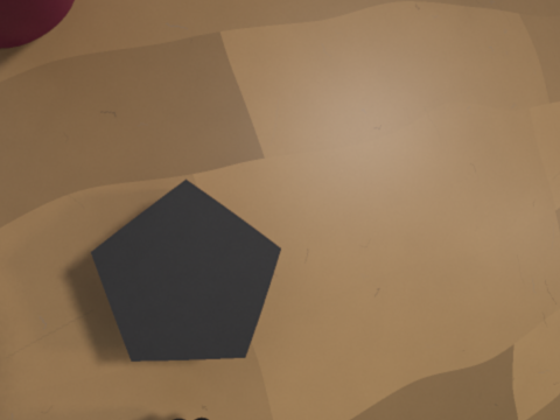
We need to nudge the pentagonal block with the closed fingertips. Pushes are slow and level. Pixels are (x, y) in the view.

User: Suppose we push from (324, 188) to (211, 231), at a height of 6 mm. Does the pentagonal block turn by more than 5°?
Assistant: Yes.
